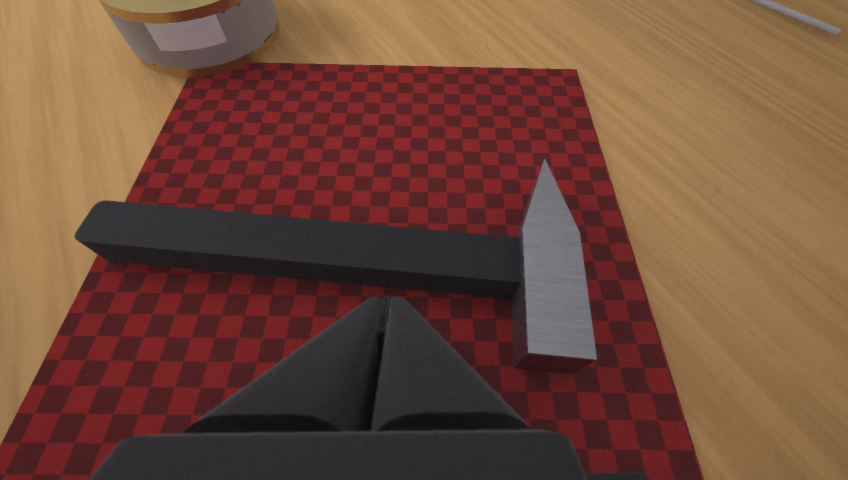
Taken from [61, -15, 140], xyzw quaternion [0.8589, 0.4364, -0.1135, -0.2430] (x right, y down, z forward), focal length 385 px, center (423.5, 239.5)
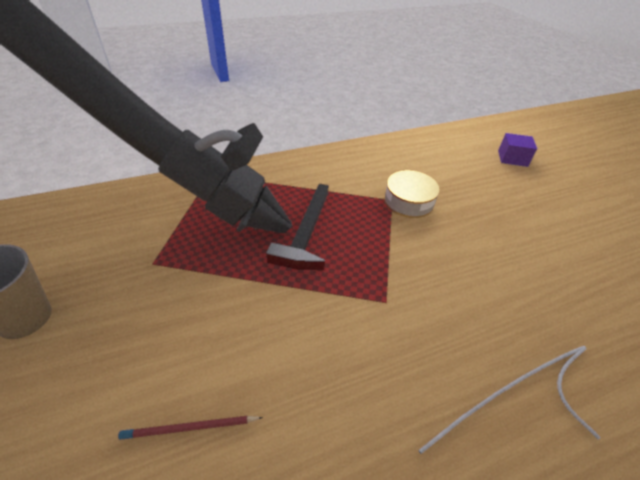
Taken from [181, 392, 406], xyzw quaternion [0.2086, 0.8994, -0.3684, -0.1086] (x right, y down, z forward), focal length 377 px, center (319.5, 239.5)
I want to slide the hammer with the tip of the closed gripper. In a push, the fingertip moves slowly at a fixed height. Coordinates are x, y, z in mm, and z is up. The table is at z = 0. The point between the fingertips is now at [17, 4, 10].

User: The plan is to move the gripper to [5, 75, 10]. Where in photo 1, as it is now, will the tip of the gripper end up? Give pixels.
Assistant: [512, 198]

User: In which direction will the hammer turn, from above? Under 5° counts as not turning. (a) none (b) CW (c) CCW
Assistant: b
